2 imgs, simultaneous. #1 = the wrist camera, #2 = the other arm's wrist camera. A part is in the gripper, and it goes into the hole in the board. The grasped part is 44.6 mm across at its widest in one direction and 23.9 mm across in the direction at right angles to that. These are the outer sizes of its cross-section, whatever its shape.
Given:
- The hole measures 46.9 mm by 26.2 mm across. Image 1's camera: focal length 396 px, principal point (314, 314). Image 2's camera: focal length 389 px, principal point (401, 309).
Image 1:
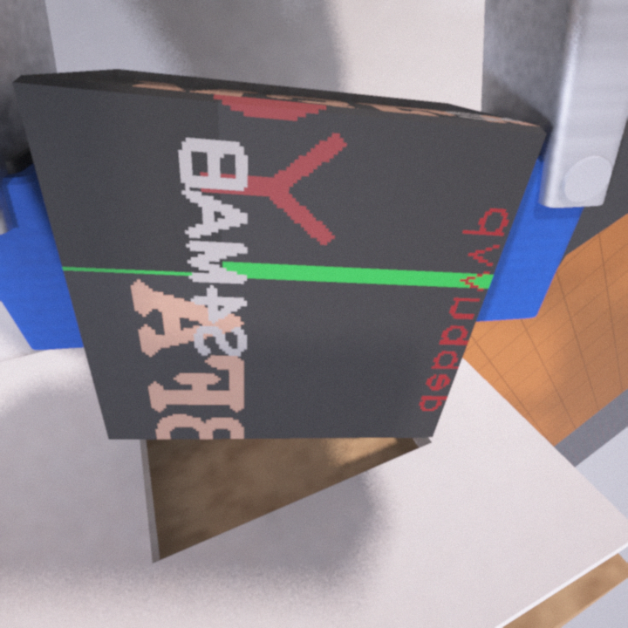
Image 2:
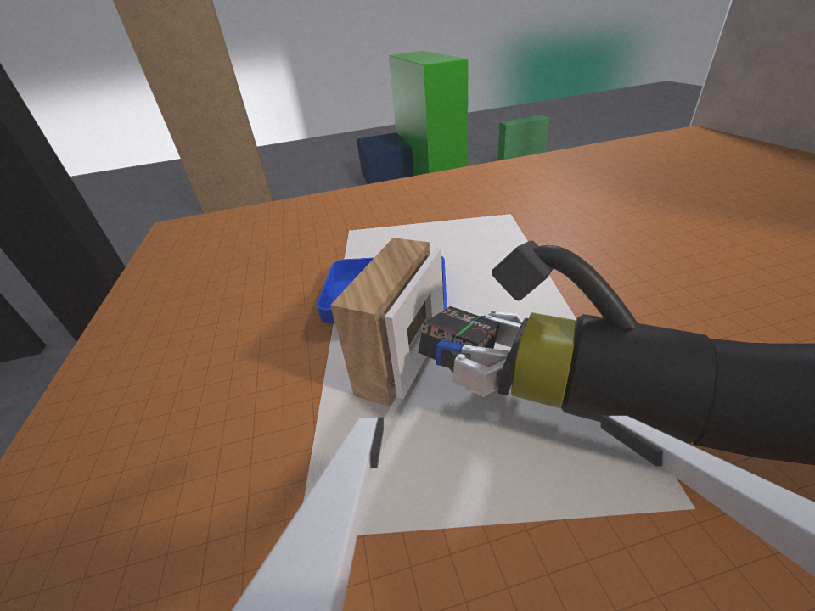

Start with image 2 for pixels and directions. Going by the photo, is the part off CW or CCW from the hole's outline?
It's off 19° CW.
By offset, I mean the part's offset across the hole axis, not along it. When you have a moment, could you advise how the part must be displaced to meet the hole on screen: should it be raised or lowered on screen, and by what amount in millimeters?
Raised, 1 mm
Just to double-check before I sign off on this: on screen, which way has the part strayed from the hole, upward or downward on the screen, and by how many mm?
Downward, 1 mm
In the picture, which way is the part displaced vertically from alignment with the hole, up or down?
Down
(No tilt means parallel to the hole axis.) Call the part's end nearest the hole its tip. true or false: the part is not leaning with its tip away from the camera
false
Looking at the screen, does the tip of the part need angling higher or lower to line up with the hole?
Lower
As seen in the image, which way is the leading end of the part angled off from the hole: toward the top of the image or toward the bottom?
top
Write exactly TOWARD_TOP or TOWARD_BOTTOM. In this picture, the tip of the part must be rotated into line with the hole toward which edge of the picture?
TOWARD_BOTTOM
